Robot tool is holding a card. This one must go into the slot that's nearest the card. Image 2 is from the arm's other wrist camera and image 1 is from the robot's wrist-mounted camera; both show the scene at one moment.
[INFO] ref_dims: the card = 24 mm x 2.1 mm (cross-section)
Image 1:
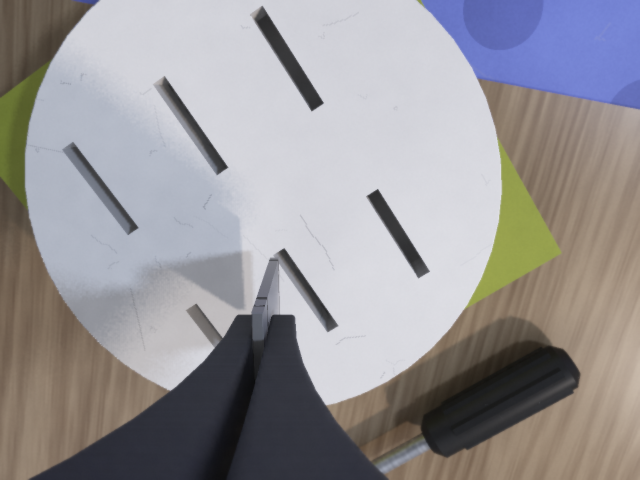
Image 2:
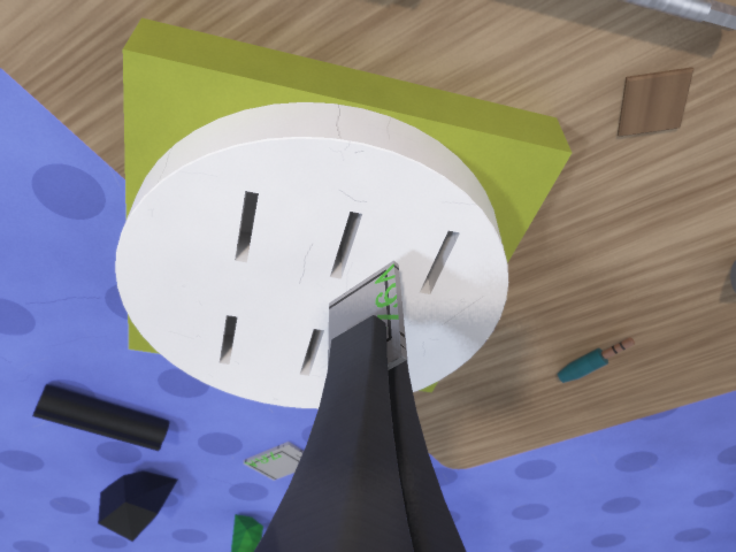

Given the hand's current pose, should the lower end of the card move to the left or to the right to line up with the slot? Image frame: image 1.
Right
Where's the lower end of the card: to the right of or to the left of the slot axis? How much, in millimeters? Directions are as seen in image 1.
7.0 mm left
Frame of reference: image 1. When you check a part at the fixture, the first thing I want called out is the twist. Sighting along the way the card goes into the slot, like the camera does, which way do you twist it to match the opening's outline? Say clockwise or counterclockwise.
counterclockwise
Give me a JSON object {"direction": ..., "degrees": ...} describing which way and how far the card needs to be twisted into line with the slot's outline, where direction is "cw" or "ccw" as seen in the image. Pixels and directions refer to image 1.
{"direction": "ccw", "degrees": 33}
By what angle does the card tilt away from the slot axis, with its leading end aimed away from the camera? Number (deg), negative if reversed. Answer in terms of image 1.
-1
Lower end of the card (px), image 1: (275, 304)
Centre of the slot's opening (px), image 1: (306, 291)
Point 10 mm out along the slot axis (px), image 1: (305, 306)
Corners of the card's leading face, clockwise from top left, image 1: (270, 257), (279, 257), (281, 349), (272, 349)
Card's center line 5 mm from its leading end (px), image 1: (273, 313)
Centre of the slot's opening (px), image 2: (345, 246)
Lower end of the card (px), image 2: (362, 283)
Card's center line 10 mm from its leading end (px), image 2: (363, 310)
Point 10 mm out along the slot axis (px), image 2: (344, 272)
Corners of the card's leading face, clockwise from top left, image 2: (329, 302), (393, 259), (398, 263), (334, 306)
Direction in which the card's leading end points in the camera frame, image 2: [-0.03, -0.71, 0.71]
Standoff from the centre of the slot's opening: 9.3 mm
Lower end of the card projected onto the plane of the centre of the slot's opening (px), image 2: (362, 260)
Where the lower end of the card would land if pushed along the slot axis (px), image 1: (278, 291)
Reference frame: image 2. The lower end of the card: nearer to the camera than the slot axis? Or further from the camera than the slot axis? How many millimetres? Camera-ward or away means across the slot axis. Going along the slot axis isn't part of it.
5.2 mm further
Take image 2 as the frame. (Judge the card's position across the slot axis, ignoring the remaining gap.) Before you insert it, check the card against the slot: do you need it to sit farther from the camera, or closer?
Closer
